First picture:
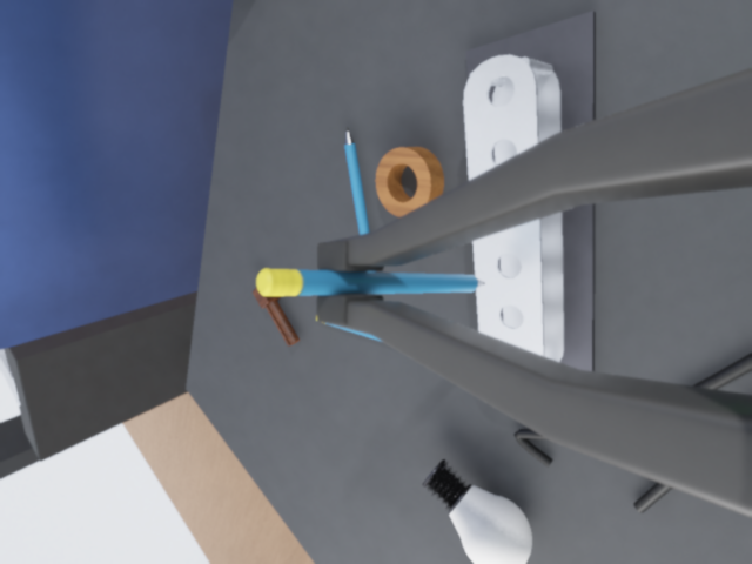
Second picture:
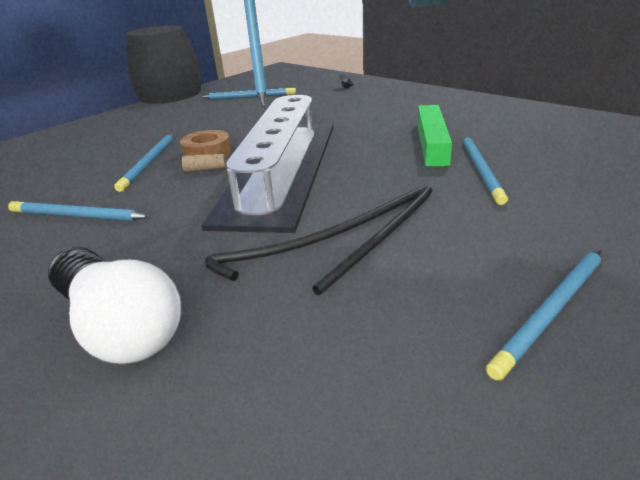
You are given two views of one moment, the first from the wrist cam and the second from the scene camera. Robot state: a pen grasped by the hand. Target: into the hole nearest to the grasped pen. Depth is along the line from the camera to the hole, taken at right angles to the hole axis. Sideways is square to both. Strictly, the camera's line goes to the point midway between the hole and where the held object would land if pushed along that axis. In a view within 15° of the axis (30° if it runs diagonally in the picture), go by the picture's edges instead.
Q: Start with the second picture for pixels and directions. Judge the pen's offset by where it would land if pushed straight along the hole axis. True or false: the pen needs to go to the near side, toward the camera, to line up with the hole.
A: False

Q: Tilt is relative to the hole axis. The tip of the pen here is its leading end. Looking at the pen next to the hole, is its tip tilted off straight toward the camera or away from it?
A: Its tip is tilted off toward the camera.

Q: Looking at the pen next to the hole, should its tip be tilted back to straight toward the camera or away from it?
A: Its tip should be tilted back away from the camera.

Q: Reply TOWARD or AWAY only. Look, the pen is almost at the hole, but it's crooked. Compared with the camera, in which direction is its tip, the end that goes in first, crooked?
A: TOWARD

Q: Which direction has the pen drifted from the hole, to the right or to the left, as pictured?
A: It has drifted to the left.

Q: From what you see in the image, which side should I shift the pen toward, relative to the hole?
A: The right

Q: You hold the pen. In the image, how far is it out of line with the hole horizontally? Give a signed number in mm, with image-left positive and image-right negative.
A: +5.1 mm
